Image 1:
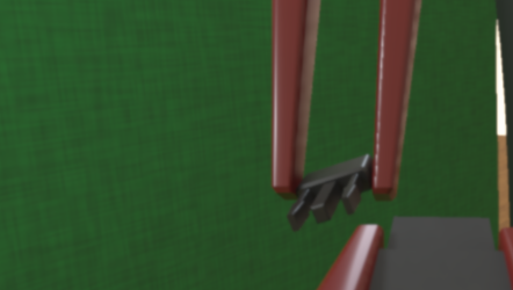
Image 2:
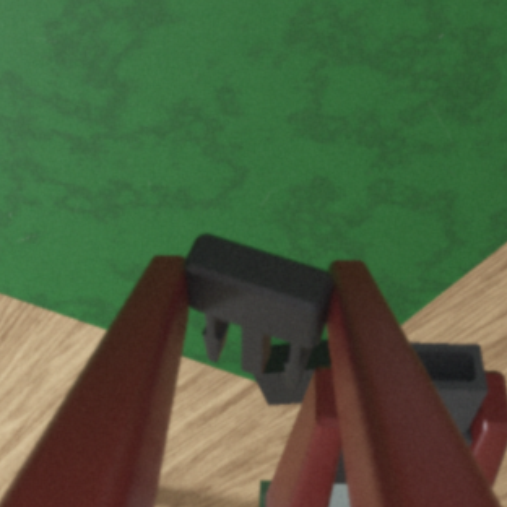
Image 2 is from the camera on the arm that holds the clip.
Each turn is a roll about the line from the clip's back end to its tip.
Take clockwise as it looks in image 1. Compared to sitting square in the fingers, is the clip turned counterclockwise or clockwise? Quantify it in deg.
counterclockwise, 19°

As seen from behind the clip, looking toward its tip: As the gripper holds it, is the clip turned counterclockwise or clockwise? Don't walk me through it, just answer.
clockwise
